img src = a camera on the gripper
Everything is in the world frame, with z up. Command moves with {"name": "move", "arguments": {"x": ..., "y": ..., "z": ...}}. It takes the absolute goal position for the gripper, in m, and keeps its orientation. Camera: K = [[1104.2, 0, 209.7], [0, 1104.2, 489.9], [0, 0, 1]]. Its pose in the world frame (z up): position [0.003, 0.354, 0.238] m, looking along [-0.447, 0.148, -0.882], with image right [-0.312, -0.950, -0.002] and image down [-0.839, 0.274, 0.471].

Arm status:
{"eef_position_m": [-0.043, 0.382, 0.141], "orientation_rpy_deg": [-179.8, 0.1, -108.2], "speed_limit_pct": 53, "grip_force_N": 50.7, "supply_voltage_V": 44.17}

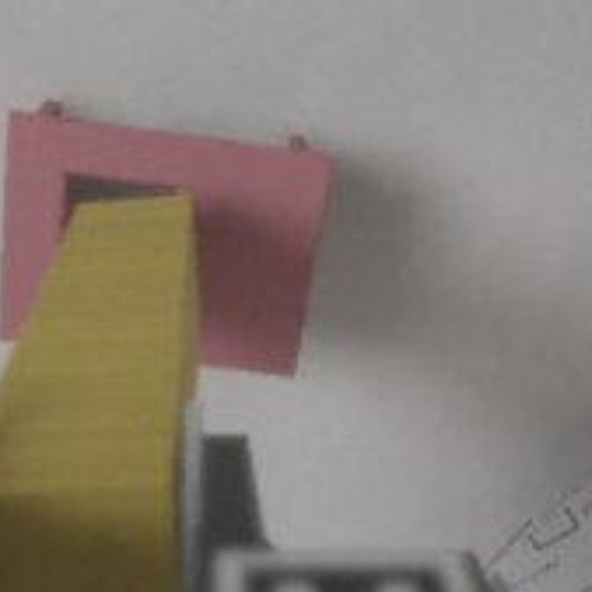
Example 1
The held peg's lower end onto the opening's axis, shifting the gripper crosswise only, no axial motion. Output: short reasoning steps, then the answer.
Now at [-0.043, 0.382, 0.141]
Move by [0.002, 0.004, 0.000]
x: -0.043 + 0.002 = -0.041
y: 0.382 + 0.004 = 0.386
z: 0.141 + 0.000 = 0.141
=> {"name": "move", "arguments": {"x": -0.041, "y": 0.386, "z": 0.141}}
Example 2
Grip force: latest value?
50.7 N
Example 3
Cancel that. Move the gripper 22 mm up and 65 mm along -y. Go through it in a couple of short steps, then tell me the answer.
Now at [-0.043, 0.382, 0.141]
Move by [0.000, -0.065, 0.022]
x: -0.043 + 0.000 = -0.043
y: 0.382 - 0.065 = 0.317
z: 0.141 + 0.022 = 0.163
=> {"name": "move", "arguments": {"x": -0.043, "y": 0.317, "z": 0.163}}
